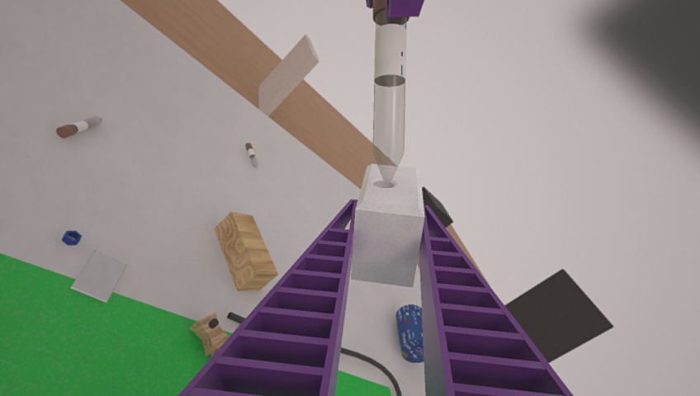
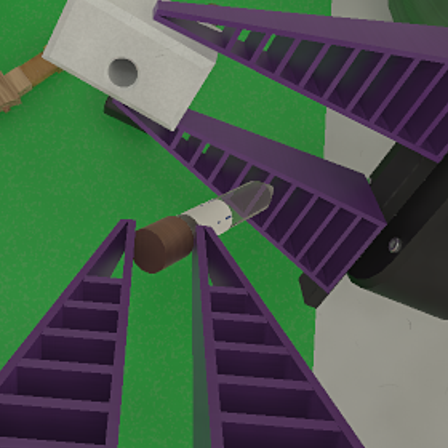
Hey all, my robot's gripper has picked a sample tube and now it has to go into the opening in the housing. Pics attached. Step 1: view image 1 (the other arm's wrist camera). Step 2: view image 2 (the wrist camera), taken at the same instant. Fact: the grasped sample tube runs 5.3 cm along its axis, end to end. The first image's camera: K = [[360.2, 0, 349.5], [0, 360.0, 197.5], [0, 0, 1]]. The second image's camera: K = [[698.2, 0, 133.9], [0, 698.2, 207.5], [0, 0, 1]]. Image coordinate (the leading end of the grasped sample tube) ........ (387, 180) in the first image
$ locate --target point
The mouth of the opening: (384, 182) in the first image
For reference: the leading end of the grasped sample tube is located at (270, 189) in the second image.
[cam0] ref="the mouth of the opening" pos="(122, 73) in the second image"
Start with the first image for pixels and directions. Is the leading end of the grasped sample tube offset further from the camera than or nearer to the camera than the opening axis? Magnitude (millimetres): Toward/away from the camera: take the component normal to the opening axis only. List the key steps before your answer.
The first image: tip at (387, 180), opening at (384, 182)
The second image: tip at (270, 189), opening at (122, 73)
Let g be the gap along the axis, d the offset away from the first image's camera, and s the offset to the right in the first image
s ≈ 1.1 mm
In the first image it looks 0.6 mm out along the axis: 0.92 g + 0.39 d = 0.6
In the second image it looks 48.8 mm across the axis (right is positive): -1.0 d - 0.04 s = 48.8
Solving: g = 21.4 mm, d = -48.8 mm
Answer: 48.8 mm nearer
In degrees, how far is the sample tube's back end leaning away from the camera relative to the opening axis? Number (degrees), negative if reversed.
29
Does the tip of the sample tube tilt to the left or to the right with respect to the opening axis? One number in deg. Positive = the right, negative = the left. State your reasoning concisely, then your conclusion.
Tip at (387, 180)
30 mm back along its center line: (390, 66)
If it were straight, that would be at (401, 55)
The difference has a component of 10.4 px to the left
At about 4.18 px/mm, that's 10.4 / 4.18 = 2.5 mm
Its back end leans asin(2.5 / 30) = 5° that way, so its tip points to the right
Answer: 5
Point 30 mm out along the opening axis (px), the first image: (391, 107)
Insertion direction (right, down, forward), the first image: [-0.05, 0.90, 0.44]
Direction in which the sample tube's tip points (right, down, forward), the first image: [-0.03, 1.00, -0.06]
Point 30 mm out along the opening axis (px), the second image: (98, 114)
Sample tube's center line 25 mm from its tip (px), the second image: (219, 214)
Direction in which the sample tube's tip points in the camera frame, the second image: [0.62, -0.26, 0.74]
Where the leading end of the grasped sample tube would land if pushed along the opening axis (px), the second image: (271, 153)
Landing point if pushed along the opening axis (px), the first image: (380, 250)
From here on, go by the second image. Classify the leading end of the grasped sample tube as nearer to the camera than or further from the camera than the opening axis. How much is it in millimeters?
11.8 mm further
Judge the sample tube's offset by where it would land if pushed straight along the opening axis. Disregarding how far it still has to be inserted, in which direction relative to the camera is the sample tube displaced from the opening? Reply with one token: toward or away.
away
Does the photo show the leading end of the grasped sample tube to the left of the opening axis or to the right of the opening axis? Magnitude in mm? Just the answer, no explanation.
47.4 mm right
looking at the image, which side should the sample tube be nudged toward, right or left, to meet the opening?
left
